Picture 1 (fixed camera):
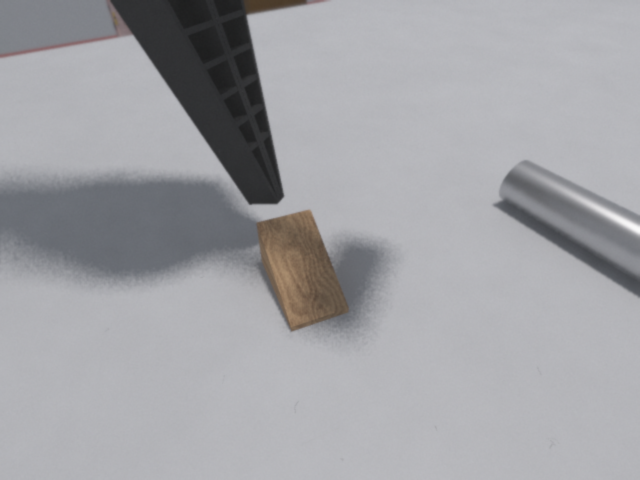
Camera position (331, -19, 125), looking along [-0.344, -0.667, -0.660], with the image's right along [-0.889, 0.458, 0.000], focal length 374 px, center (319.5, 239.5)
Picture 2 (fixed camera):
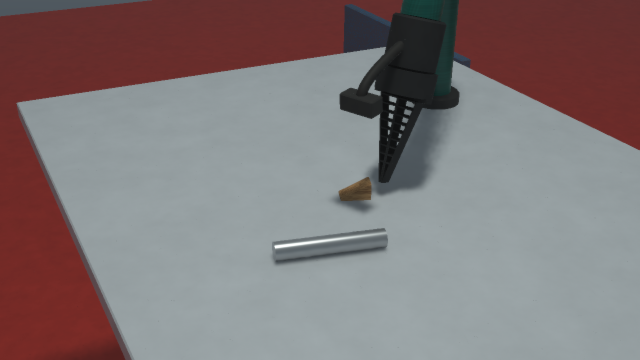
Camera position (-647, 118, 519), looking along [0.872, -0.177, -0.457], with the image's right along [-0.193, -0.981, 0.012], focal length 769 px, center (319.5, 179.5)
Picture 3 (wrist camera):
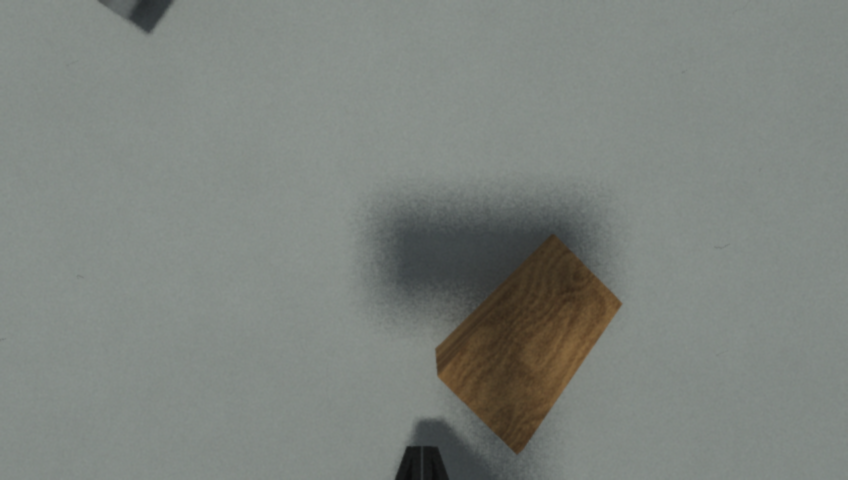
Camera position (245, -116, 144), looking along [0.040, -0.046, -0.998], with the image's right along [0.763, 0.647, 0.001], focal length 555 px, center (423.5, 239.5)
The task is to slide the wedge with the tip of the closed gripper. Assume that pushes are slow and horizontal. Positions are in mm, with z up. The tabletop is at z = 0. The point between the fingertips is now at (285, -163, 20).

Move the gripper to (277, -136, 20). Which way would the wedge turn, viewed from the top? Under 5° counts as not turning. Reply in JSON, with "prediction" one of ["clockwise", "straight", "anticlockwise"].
{"prediction": "clockwise"}

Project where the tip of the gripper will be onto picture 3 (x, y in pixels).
(470, 365)

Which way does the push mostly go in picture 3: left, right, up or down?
up
